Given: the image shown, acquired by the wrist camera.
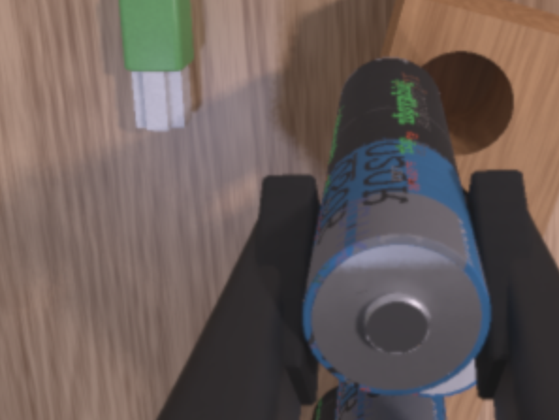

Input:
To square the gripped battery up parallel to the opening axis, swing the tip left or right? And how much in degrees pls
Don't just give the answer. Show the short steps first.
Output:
Tip at (390, 105)
50 mm back along its center line: (394, 228)
If it were straight, that would be at (391, 220)
The difference has a component of 1.4 px right
At about 7.23 px/mm, that's 1.4 / 7.23 = 0.2 mm
Its rear end leans asin(0.2 / 50) = 0° that way
=> 0°

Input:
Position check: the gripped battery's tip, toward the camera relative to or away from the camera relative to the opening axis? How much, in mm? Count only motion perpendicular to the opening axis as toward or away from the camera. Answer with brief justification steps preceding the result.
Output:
Tip at (390, 105), opening at (459, 104)
Gap along the axis ≈ 1.2 mm
Pushed straight in, it lands at (390, 103)
Its miss has a component of 12.1 px toward the camera
Scale that way ≈ 4.53 px/mm
Offset = 12.1 / 4.53 = 2.7 mm
=> toward, 2.7 mm

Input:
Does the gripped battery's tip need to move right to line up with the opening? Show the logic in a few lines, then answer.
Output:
Tip at (390, 105), opening at (459, 104)
Gap along the axis ≈ 1.2 mm
Pushed straight in, it lands at (390, 103)
Its miss has a component of 68.3 px left
Scale that way ≈ 4.77 px/mm
Offset = 68.3 / 4.77 = 14.3 mm
=> yes

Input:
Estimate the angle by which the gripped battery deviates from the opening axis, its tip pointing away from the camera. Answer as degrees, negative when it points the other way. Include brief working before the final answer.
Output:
If it were straight, the gripped battery would be seen about 19° from end-on
It's seen about 20° from end-on
Its rear end leans 20 - 19 = 1° away from the camera, so its tip points toward the camera
=> -1

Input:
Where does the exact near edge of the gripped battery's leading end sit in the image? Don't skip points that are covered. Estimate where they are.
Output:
(381, 57)

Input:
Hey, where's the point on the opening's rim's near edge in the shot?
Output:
(451, 51)

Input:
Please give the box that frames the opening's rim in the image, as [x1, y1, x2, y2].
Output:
[404, 51, 513, 155]

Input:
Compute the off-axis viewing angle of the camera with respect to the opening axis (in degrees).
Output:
19°
